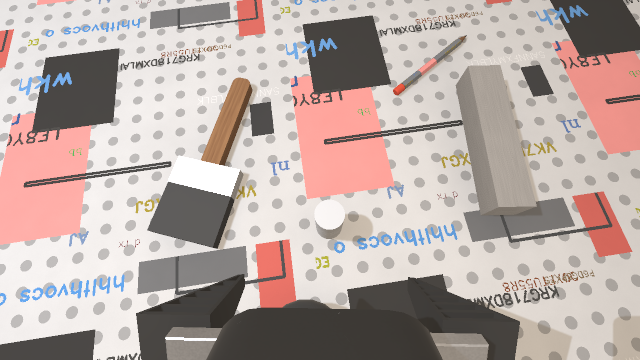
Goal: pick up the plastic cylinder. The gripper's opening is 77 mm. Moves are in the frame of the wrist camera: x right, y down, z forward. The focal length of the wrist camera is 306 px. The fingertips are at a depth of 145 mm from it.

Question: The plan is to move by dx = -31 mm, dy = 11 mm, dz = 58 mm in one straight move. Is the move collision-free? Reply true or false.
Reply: true

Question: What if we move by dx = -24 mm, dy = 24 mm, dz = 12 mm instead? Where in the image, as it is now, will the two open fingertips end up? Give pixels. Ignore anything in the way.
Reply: (204, 319) and (354, 322)

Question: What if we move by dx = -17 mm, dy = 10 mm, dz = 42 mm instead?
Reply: (234, 274) and (360, 276)
